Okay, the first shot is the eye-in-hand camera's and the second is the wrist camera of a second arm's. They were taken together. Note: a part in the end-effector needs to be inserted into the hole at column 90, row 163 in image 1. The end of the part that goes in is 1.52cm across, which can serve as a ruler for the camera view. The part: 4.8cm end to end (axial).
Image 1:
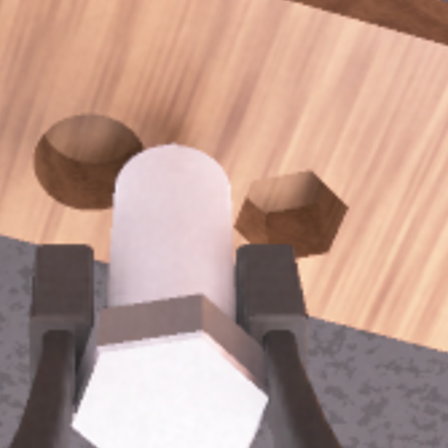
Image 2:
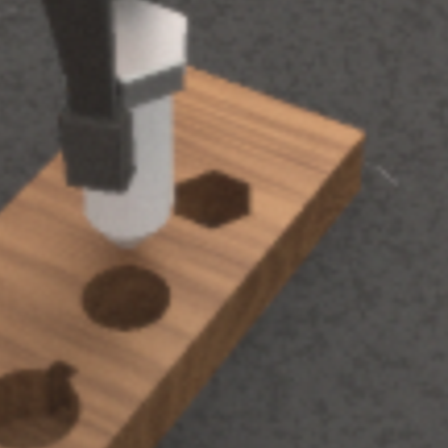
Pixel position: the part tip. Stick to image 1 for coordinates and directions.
(173, 153)
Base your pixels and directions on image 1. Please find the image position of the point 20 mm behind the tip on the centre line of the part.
(171, 246)
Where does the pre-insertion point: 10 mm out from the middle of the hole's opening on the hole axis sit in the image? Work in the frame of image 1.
(87, 204)
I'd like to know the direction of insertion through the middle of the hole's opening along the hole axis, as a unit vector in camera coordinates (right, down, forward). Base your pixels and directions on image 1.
[0.02, -0.40, 0.92]
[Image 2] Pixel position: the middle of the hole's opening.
(125, 297)
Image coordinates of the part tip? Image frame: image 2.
(128, 242)
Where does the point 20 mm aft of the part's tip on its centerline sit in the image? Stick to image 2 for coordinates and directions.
(127, 162)
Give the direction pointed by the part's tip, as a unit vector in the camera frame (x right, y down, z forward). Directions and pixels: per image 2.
[0.00, 0.72, 0.70]
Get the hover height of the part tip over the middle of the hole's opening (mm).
1.8
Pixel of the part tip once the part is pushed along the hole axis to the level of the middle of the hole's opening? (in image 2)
(128, 250)
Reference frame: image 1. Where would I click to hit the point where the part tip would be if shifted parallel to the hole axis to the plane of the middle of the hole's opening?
(173, 146)
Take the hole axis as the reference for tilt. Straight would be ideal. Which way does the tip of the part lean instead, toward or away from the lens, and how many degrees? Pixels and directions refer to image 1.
Toward the lens, 2°
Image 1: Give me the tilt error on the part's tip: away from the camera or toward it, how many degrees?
Toward the camera, 2°
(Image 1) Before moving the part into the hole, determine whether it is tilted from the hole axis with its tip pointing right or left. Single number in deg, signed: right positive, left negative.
1
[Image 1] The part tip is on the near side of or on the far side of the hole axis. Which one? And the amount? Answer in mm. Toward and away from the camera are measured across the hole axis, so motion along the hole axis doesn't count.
3.0 mm to the near side
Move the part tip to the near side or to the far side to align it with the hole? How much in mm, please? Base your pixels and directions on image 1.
3.0 mm to the far side
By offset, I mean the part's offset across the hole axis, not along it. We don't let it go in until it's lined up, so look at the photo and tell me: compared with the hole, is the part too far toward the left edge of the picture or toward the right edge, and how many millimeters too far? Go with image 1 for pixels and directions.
Toward the right edge, 11.5 mm
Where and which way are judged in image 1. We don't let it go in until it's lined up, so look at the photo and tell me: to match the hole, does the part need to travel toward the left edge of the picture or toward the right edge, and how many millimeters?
Toward the left edge, 11.5 mm
